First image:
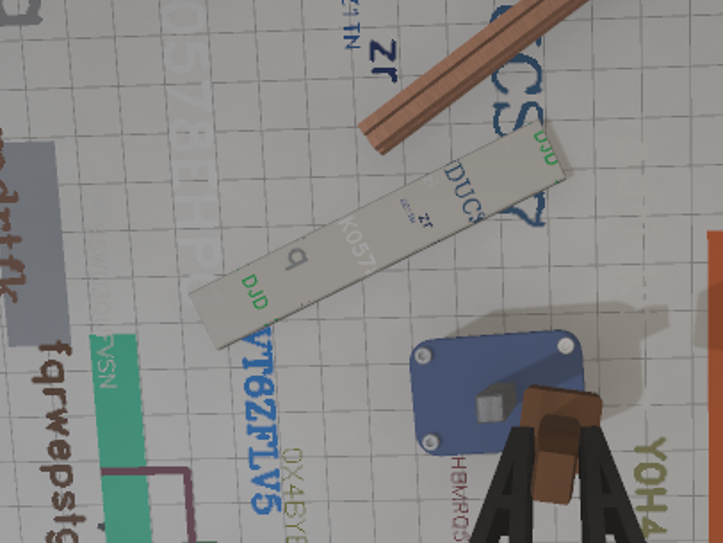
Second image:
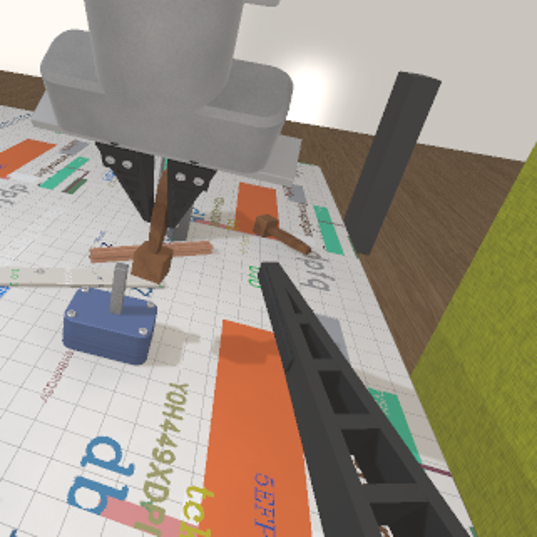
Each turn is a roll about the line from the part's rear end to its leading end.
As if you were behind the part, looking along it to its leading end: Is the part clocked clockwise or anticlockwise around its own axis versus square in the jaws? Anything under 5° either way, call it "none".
Clockwise
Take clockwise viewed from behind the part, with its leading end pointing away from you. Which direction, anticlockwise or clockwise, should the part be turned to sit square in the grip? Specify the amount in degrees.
Anticlockwise, 8°
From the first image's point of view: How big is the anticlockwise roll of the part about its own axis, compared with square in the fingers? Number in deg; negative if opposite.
-8
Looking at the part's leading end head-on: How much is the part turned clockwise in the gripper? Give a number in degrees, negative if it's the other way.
-8
